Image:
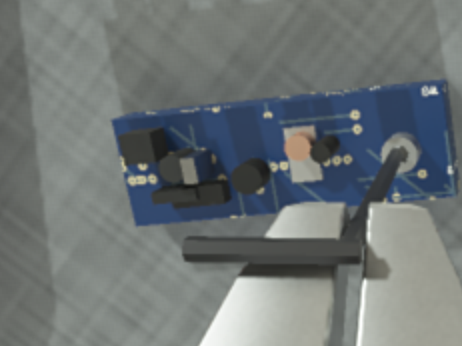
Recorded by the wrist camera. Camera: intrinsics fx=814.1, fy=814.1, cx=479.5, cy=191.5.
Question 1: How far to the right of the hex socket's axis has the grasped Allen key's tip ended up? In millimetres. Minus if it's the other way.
-0.5

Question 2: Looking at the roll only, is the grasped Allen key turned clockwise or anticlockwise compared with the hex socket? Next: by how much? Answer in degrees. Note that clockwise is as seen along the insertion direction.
Unclear from this view: probably between 21° clockwise and 7° anticlockwise. I'd look again from closer, or from another side.

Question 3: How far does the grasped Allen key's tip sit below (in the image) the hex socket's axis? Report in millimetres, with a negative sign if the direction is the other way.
-0.1
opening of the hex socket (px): x=399, y=155
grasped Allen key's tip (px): x=395, y=156
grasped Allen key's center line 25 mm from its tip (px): x=379, y=189
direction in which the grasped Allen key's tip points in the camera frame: [0.00, -0.25, 0.97]
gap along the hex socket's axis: 1.6 mm
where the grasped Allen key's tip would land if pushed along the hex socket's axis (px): x=396, y=154
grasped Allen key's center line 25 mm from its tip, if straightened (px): x=369, y=189
